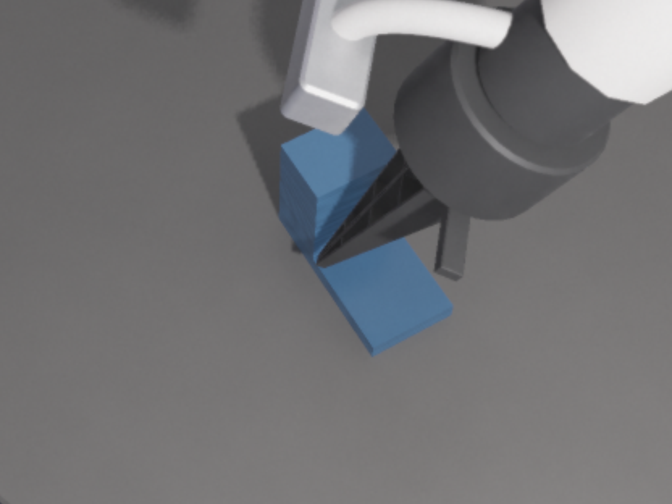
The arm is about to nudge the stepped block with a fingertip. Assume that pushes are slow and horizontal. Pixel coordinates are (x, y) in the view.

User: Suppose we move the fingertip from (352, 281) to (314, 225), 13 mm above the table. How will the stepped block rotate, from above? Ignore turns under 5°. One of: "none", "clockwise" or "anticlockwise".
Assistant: clockwise
